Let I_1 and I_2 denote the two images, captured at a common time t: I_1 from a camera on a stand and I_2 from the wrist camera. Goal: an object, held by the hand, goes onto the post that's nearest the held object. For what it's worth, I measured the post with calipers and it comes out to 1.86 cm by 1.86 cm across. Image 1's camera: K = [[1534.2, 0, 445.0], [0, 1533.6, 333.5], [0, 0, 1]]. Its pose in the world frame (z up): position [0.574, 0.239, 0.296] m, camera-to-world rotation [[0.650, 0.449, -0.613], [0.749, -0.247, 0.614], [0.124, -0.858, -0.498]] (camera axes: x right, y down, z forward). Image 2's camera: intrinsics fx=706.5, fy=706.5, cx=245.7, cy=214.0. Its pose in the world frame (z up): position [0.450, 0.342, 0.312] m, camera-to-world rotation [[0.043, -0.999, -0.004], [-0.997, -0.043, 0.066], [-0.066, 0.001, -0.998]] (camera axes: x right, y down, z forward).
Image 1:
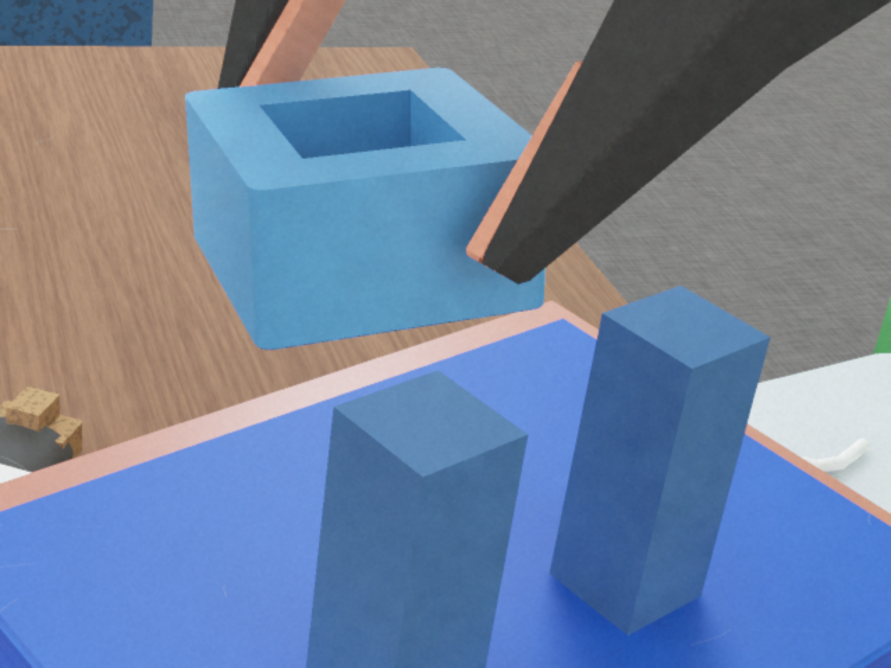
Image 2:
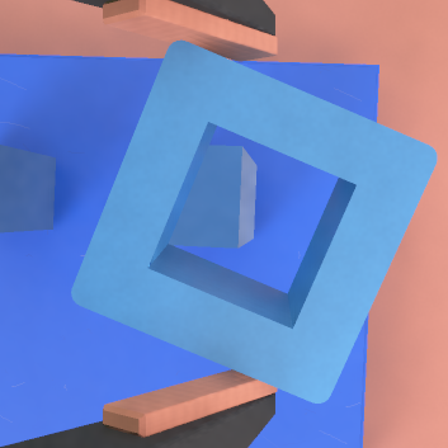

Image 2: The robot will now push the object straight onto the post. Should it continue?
Not yet. Tilt the object's tail end 2° left and 7° toward the top of the picture, pivoting on its leading end. Twist it 21° counterclockwise, as seen from its tail end. Move the object 13.0 mm left and 2.8 mm toward the top of the picture. Then push it straight on.

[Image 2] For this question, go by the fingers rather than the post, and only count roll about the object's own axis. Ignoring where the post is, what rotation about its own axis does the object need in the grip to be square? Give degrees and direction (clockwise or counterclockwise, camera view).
23° counterclockwise

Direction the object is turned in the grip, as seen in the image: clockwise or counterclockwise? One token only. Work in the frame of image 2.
clockwise
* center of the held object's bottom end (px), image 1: (361, 270)
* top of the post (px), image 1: (430, 420)
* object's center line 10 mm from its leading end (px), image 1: (360, 192)
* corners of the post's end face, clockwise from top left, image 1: (333, 406), (438, 370), (528, 434), (422, 477)
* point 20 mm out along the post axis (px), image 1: (449, 289)
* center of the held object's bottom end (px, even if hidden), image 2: (253, 209)
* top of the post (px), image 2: (189, 195)
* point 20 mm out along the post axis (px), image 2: (170, 191)
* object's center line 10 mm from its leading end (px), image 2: (252, 218)
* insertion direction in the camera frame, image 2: [0.07, 0.00, 1.00]
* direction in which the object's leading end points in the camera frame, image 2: [0.02, -0.12, 0.99]
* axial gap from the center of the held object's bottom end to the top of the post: 25.1 mm
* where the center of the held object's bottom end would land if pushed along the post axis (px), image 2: (261, 210)
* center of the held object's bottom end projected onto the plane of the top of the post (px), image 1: (342, 440)

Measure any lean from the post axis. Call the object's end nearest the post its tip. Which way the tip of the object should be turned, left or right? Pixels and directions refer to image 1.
It should be turned to the left.

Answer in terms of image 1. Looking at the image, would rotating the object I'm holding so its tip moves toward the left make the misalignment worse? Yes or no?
No

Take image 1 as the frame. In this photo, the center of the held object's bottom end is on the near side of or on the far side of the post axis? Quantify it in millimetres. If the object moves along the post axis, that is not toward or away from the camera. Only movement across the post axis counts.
near side, 7.4 mm

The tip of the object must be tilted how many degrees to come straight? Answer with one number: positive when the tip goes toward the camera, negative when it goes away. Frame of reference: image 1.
-3°

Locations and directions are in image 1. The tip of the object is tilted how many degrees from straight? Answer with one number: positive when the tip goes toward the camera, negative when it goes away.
+3°
